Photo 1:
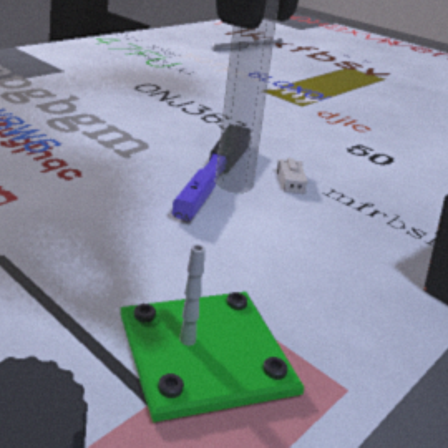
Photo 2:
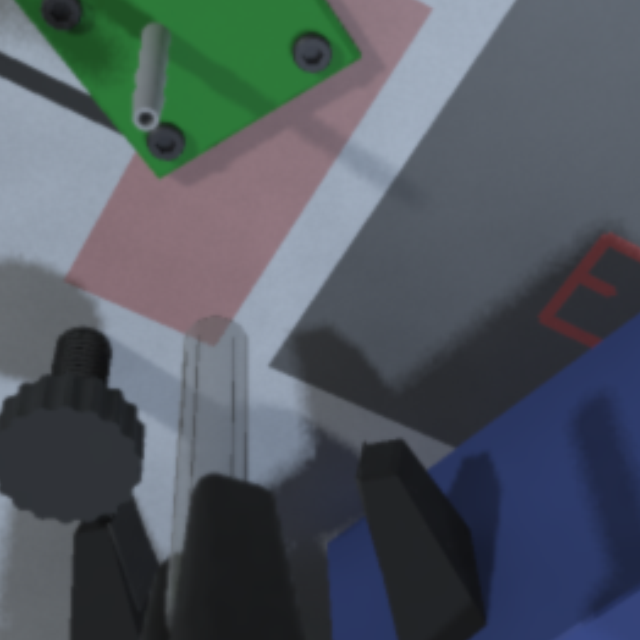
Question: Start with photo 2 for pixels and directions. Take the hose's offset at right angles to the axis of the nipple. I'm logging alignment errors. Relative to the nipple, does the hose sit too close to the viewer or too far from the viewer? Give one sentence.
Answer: It sits too far from the viewer.

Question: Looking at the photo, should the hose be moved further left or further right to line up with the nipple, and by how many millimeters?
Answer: Further left, 11 mm

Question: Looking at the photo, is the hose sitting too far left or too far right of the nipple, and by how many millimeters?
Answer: Too far right, 11 mm
